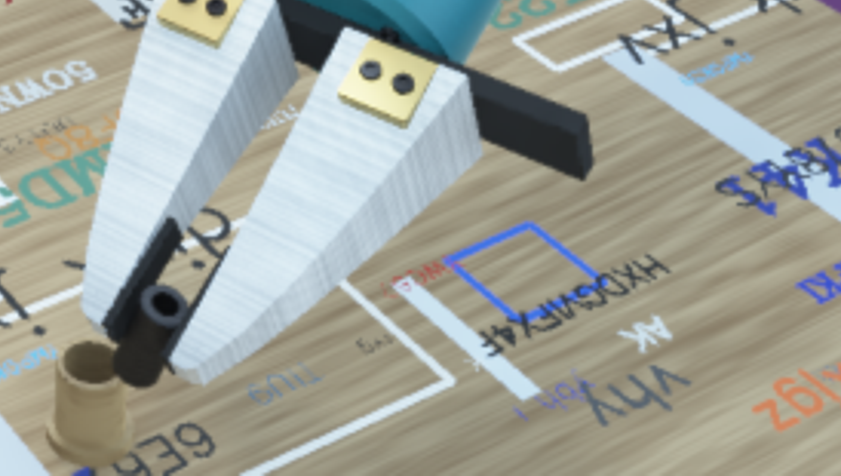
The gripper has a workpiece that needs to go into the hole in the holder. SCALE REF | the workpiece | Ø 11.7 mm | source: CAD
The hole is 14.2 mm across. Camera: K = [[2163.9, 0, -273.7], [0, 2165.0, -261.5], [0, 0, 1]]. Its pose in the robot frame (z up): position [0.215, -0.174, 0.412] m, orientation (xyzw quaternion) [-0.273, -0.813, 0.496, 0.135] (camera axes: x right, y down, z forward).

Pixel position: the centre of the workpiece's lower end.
(135, 367)
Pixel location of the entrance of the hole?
(91, 362)
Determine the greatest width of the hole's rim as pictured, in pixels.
59
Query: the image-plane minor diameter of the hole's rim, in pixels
42
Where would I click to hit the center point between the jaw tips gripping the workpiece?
(138, 349)
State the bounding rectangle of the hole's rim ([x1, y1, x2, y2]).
[62, 341, 121, 383]
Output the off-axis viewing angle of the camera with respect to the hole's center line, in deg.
46
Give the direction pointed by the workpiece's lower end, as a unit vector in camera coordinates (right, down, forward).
[-0.16, 0.76, 0.63]
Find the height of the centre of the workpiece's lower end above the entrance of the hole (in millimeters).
11.0
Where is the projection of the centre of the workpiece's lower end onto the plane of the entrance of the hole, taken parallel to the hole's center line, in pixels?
(134, 401)
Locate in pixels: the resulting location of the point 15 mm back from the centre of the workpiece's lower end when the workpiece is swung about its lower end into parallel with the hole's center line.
(138, 319)
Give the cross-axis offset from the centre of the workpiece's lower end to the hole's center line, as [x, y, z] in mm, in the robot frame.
[-1.1, -15.4, 0.0]
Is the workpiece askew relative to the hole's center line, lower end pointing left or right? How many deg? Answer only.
14° left
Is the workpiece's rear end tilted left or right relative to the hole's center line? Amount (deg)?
14° right
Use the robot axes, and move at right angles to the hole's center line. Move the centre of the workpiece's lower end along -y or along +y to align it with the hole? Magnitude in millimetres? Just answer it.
15.4 mm -y
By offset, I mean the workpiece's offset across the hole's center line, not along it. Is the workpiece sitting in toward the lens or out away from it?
in
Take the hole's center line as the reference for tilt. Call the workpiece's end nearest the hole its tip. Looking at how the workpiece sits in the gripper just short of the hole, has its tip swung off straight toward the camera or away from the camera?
Its tip has swung 9° away from the camera.
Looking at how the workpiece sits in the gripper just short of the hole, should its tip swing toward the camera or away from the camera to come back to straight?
Its tip should swing 9° toward the camera.
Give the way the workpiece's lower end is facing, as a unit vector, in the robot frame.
[0.06, -0.27, -0.96]
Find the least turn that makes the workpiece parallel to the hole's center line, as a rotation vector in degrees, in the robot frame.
[16, 3, 0]
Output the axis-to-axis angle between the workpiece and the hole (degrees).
16
